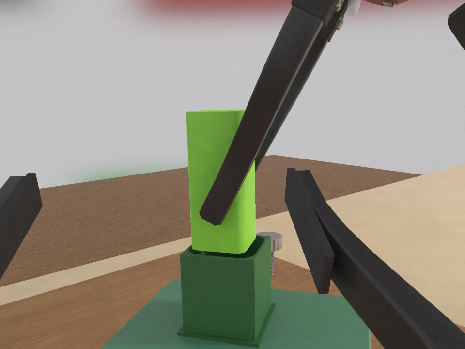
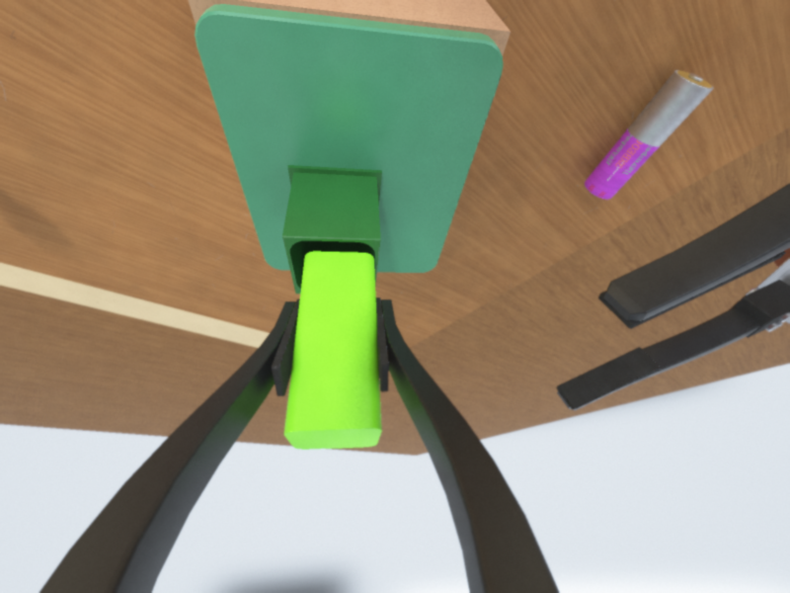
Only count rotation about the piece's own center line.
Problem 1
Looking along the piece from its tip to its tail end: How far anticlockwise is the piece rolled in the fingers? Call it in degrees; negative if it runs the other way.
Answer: +3

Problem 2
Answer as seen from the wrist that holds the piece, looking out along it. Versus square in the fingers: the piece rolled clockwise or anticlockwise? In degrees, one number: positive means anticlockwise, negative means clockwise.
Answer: -3
